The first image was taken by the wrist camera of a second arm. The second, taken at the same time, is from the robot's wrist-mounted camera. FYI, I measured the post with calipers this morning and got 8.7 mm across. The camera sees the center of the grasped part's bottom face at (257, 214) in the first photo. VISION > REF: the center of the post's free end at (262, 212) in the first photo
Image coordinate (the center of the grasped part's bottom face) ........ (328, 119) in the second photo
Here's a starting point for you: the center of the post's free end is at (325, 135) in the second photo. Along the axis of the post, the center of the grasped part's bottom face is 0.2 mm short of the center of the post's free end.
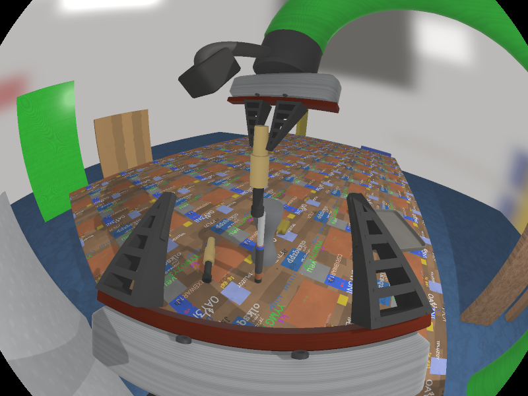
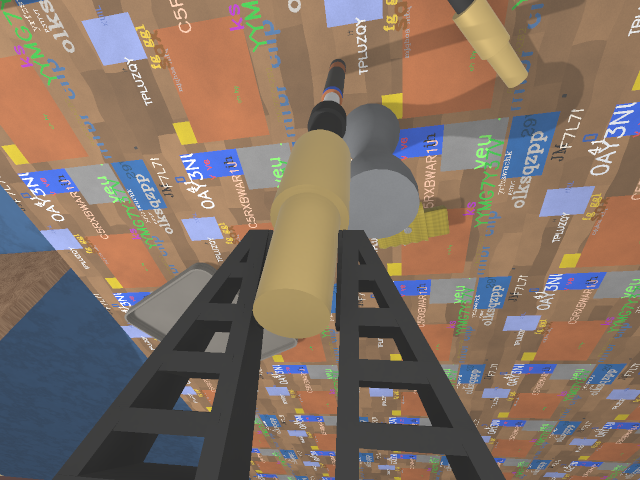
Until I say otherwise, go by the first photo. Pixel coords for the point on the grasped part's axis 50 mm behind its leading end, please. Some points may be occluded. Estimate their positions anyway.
(259, 174)

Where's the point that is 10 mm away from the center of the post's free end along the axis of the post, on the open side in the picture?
(262, 205)

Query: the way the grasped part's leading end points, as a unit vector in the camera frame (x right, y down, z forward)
[-0.06, 0.88, 0.47]

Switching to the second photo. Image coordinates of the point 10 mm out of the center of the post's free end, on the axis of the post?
(323, 144)

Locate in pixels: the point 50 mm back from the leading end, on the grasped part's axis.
(317, 176)

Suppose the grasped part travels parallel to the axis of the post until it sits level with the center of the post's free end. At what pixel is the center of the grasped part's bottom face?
(328, 118)

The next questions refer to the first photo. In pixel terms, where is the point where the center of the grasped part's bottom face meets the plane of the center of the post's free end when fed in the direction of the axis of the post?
(257, 214)

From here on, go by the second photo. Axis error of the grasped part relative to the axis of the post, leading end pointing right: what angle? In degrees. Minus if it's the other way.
0

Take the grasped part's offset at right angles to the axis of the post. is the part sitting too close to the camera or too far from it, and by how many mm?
too close to the camera, 7 mm
